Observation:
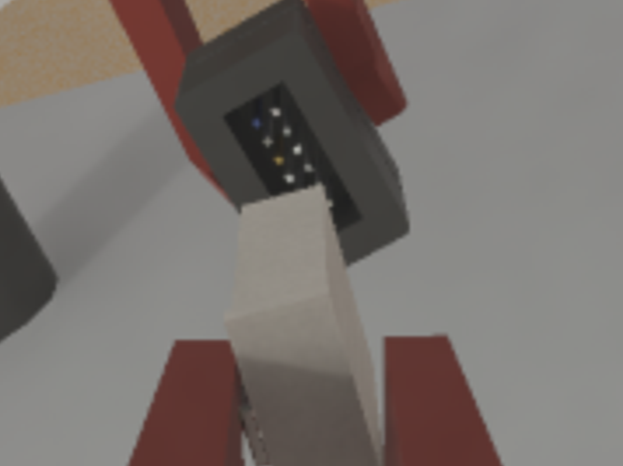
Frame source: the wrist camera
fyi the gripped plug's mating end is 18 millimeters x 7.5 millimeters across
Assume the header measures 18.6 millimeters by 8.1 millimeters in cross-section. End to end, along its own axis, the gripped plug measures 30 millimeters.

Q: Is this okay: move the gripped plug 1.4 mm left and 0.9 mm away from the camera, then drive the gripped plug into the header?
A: Not yet. Roll the gripped plug 14° counterclockwise, as seen from its back end. Then make that move, and guide it straight in.

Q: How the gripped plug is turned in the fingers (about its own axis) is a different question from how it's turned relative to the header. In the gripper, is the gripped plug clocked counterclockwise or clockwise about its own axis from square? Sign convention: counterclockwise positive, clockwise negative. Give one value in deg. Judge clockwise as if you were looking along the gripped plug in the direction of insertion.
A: 15
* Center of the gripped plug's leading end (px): (308, 285)
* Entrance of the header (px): (293, 167)
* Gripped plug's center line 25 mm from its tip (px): (311, 398)
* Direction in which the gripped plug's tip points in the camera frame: [-0.01, -0.42, 0.91]
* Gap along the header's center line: 40.8 mm
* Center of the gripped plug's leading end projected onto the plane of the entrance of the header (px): (305, 159)
